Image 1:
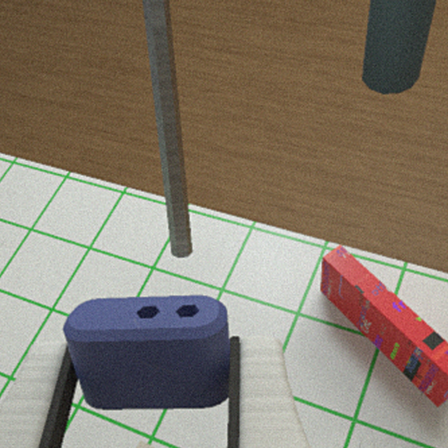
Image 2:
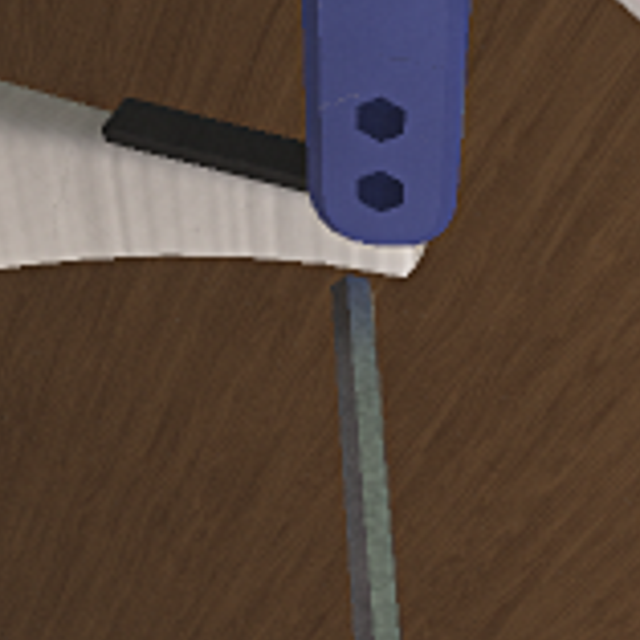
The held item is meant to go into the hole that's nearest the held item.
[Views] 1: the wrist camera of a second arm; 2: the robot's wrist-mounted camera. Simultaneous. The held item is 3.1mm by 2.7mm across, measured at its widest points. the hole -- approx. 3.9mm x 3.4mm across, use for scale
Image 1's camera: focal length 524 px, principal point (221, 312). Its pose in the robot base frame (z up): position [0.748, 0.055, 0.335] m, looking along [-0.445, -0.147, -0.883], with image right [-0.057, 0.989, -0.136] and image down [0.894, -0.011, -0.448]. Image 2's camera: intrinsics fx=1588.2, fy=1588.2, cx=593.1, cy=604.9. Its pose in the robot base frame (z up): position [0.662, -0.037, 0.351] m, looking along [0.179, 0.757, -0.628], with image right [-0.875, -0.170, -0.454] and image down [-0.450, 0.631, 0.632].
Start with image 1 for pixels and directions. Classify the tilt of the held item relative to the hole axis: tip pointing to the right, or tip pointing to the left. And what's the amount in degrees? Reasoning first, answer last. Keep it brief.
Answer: Tip at (182, 254)
30 mm back along its center line: (157, 15)
If it were straight, that would be at (150, 17)
The difference has a component of 7.4 px to the right
At about 8.76 px/mm, that's 7.4 / 8.76 = 0.8 mm
Its rear end leans asin(0.8 / 30) = 2° that way, so its tip points to the left
Final answer: Left, 2°

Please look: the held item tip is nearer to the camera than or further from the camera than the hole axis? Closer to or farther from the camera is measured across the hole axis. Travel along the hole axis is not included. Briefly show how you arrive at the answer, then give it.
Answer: Image 1: tip at (182, 254), hole at (187, 310)
Image 2: tip at (352, 289), hole at (380, 191)
Let g be the gap along the axis, d the offset away from image 1's camera, and s the offset to the right in image 1
s ≈ 0.3 mm
In image 1 it looks 8.1 mm out along the axis: 0.82 g + 0.57 d = 8.1
In image 2 it looks -1.1 mm across the axis (right is positive): 0.96 d + 0.28 s = -1.1
Solving: g = 10.7 mm, d = -1.2 mm
Final answer: Nearer

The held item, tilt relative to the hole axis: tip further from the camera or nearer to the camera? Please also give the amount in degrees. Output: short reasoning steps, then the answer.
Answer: If it were straight, the held item would be seen about 61° from end-on
It's seen about 69° from end-on
Its rear end leans 69 - 61 = 8° further from the camera, so its tip points nearer to the camera
Final answer: Nearer, 8°
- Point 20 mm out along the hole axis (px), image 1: (171, 190)
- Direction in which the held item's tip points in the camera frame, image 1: [0.06, 0.89, 0.46]
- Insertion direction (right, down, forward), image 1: [0.07, 0.81, 0.58]
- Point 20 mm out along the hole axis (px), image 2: (356, 374)
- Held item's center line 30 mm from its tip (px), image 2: (377, 619)
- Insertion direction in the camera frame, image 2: [0.00, -0.78, 0.62]
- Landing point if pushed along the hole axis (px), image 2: (364, 196)
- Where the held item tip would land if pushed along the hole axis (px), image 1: (190, 315)

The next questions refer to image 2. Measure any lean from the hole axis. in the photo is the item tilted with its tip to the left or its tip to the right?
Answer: left

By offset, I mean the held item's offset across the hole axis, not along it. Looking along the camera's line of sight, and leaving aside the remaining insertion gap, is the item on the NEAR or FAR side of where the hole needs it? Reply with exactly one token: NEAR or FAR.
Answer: FAR
